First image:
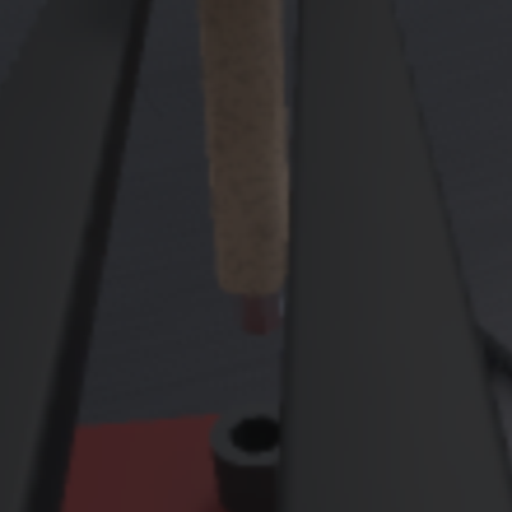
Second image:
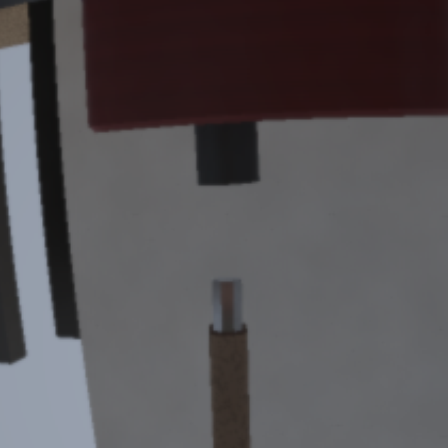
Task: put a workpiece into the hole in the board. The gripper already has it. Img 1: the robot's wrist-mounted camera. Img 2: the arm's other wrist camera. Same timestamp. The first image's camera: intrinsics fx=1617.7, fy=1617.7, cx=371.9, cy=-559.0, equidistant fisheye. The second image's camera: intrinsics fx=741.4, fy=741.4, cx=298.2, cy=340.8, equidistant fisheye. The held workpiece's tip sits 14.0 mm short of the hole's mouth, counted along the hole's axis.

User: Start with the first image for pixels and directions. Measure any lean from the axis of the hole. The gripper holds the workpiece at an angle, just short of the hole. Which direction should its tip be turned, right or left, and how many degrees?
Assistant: Right, 2 degrees
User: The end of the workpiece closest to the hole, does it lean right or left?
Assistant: It leans left.
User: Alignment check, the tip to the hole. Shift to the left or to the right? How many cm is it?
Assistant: left, 0.13 cm
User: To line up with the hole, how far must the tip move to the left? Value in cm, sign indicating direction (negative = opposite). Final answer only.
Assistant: 0.13
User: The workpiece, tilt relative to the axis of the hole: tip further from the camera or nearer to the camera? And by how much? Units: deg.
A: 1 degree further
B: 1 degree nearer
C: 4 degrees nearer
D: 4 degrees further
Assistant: D
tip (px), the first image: [258, 318]
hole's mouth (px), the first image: [257, 434]
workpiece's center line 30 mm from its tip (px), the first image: [242, 49]
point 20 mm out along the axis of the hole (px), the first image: [238, 274]
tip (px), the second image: [226, 279]
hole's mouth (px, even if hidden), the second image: [228, 182]
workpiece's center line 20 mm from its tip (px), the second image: [230, 411]
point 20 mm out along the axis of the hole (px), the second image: [237, 320]
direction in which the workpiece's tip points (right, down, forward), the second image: [-0.01, -0.97, -0.23]
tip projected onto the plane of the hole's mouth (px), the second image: [220, 182]
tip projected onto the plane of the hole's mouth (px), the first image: [270, 426]
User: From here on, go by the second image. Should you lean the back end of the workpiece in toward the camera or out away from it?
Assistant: away
